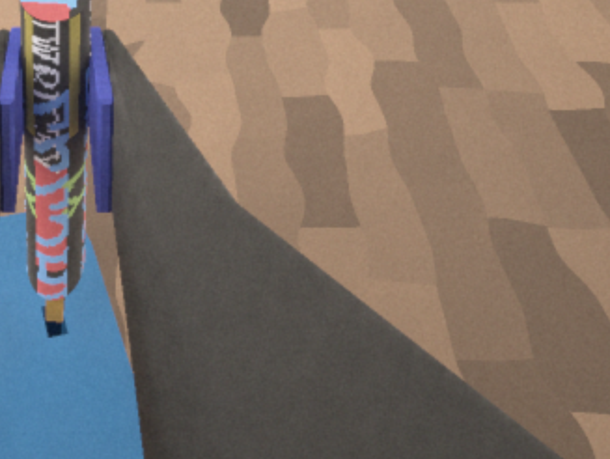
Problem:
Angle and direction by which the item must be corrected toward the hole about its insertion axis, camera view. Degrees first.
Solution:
17° counterclockwise
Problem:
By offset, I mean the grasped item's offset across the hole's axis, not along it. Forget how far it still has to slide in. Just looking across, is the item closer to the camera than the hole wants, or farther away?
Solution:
closer
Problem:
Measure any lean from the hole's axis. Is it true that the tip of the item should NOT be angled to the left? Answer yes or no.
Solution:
yes
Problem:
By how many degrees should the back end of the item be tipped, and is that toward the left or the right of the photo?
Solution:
2°, toward the left.
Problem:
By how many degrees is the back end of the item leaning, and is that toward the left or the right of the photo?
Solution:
2°, toward the right.
